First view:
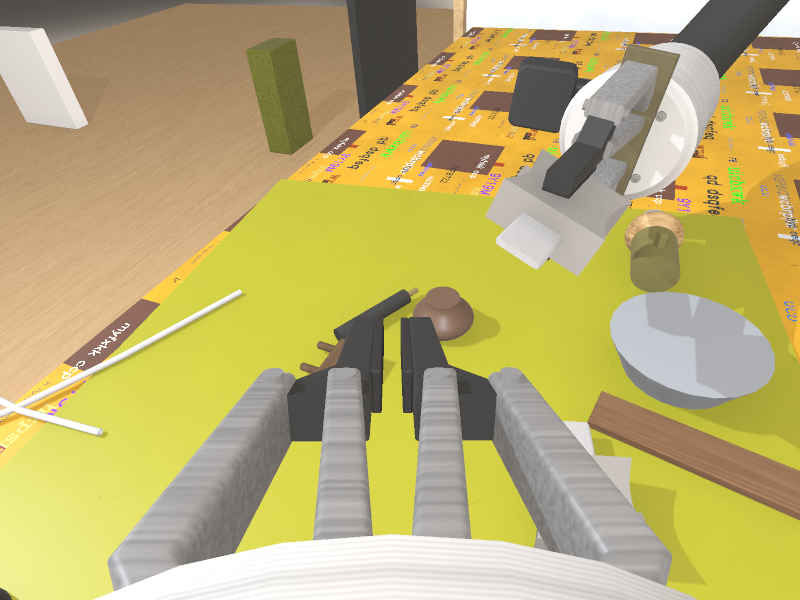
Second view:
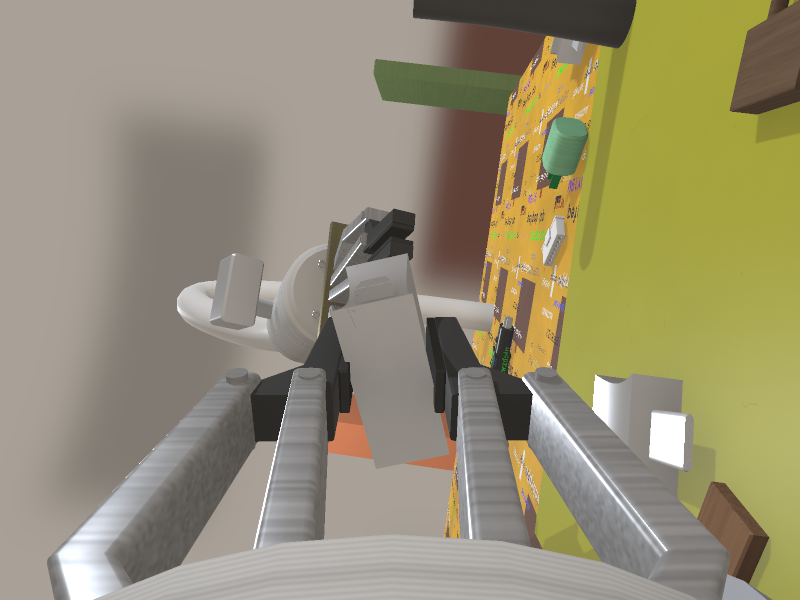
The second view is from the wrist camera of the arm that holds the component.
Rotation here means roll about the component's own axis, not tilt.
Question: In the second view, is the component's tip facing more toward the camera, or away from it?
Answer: away
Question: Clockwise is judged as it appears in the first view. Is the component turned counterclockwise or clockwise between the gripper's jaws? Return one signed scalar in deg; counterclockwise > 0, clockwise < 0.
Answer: -13
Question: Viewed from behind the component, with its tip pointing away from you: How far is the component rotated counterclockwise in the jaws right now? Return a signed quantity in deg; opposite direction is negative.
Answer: +13
